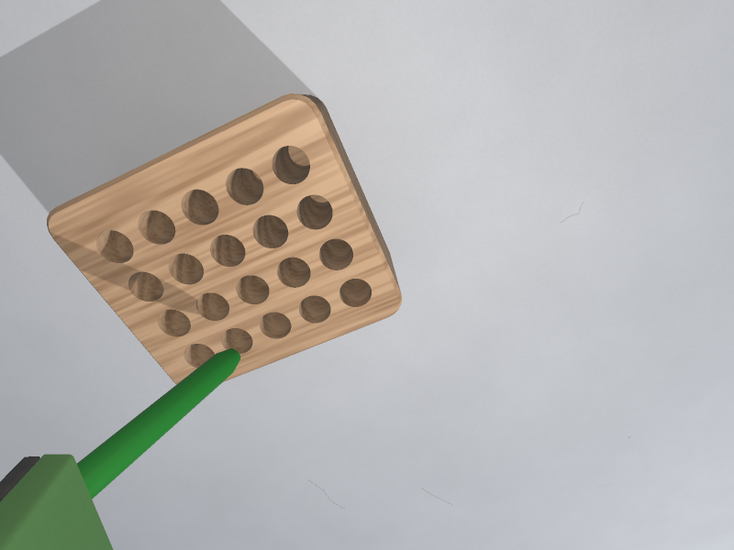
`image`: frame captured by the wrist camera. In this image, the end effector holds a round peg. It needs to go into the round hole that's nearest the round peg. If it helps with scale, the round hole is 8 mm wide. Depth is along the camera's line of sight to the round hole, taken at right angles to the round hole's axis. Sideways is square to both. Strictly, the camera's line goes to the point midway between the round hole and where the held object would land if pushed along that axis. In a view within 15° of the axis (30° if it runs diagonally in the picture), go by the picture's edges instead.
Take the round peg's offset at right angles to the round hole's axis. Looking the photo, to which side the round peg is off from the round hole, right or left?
Right

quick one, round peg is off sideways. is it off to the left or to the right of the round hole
to the right

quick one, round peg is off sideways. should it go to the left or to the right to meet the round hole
to the left

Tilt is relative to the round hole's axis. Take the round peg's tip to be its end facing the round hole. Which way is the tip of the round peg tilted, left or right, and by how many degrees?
Right, 22.3 degrees

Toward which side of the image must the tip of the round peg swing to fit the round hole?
Left

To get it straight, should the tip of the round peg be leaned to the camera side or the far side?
Lean it 12.7° to the far side.

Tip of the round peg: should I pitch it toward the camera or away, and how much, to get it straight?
Away, 12.7°

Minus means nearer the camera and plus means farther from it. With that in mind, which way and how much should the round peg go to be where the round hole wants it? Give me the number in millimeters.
+2.8 mm

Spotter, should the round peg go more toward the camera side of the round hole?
No

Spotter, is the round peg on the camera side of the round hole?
Yes
